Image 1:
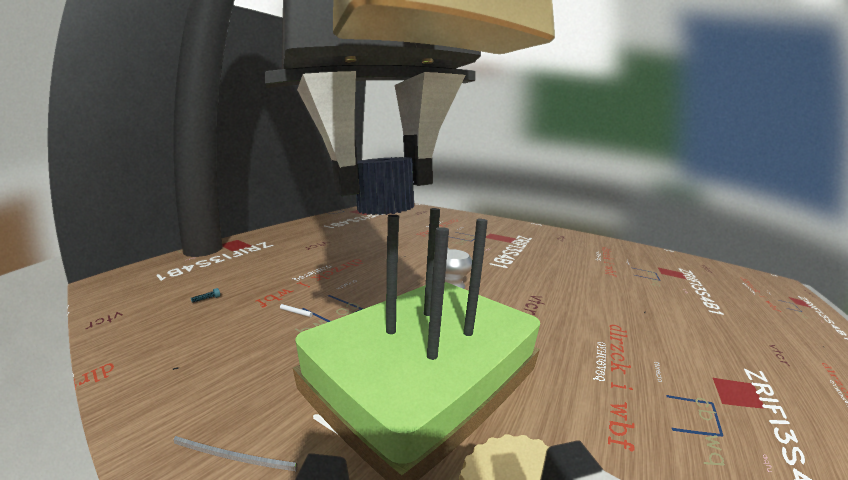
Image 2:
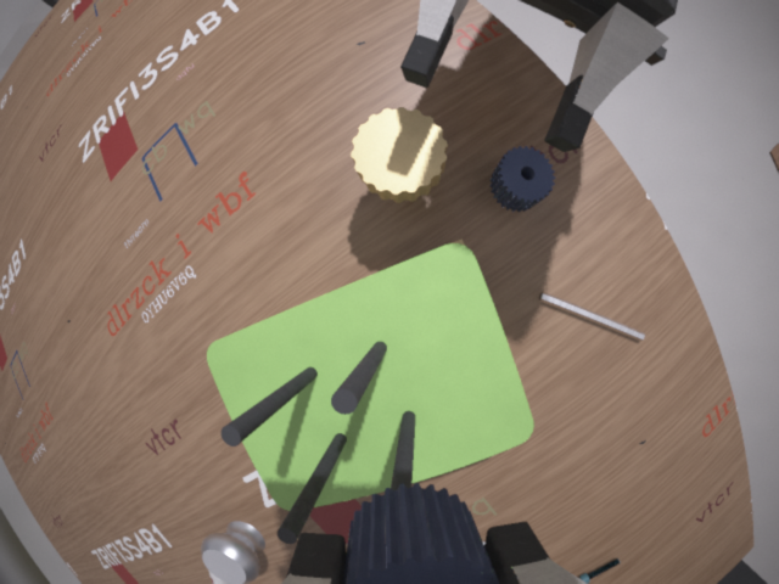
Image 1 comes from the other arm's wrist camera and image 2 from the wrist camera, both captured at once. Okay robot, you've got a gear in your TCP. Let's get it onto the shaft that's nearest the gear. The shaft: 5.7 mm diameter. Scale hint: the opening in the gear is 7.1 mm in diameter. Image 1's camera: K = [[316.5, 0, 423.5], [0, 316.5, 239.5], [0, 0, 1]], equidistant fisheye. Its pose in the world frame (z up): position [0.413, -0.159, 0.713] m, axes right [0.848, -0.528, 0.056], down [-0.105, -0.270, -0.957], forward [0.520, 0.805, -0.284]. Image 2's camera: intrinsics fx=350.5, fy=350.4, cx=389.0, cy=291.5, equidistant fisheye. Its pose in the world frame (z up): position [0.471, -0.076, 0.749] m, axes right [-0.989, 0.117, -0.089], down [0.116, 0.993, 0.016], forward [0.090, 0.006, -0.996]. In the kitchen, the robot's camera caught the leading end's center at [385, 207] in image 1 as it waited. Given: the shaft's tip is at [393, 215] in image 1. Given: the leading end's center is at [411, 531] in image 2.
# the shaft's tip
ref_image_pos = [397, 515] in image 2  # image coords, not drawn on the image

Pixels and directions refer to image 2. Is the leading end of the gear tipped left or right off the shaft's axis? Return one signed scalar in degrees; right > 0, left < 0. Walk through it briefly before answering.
Leading end at [411, 531]
10 mm back along its center line: [415, 560]
If it were straight, that would be at [410, 560]
The difference has a component of 5.4 px right
At about 4.91 px/mm, that's 5.4 / 4.91 = 1.1 mm
Its back end leans asin(1.1 / 10) = 6° that way, so its leading end points left
Final answer: -6
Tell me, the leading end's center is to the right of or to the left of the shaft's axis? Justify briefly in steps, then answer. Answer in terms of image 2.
Leading end at [411, 531], shaft at [397, 515]
Gap along the axis ≈ 3.7 mm
Pushed straight on, it lands at [412, 522]
Its miss has a component of 15.0 px right
Scale that way ≈ 4.26 px/mm
Offset = 15.0 / 4.26 = 3.5 mm
Final answer: Right
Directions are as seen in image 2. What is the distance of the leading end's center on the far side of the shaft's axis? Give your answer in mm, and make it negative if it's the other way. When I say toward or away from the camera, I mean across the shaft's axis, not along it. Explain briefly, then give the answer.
Image 2: leading end at [411, 531], shaft at [397, 515]
Image 1: leading end at [385, 207], shaft at [393, 215]
Let g be the gap along the axis, d the offset away from image 2's camera, and s the offset to the right in image 2
s ≈ 3.5 mm
In image 2 it looks 3.7 mm out along the axis: 0.61 g + 0.79 d - 0.03 s = 3.7
In image 1 it looks 3.8 mm out along the axis: 0.98 g + 0.2 d - 0.06 s = 3.8
Solving: g = 3.7 mm, d = 2.0 mm
Final answer: +2.0
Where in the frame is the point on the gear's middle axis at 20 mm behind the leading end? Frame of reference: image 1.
[382, 167]
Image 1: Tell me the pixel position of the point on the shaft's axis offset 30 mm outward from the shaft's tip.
[396, 154]
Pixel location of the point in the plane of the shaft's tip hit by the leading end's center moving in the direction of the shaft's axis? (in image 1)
[385, 215]
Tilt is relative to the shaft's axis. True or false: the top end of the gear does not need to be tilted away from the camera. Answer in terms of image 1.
False
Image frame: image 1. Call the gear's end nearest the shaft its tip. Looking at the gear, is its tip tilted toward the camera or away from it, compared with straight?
away
